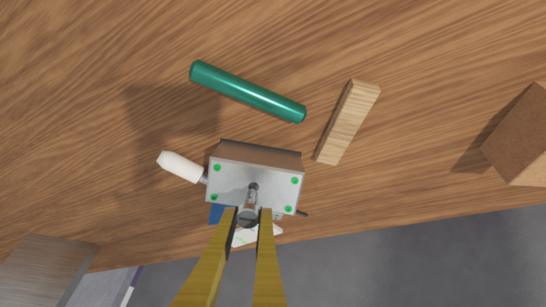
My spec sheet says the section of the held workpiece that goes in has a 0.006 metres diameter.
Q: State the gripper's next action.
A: It's lined up and straight, so slide it straight in.
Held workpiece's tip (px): (252,193)
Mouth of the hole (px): (253,187)
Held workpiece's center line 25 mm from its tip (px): (247,218)
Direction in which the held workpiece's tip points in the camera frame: [0.01, -0.32, 0.95]
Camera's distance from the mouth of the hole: 14.6 cm
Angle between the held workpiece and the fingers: 2°
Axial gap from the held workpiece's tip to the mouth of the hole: 9.0 mm
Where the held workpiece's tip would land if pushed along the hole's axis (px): (253,186)
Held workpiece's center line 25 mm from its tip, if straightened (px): (247,218)
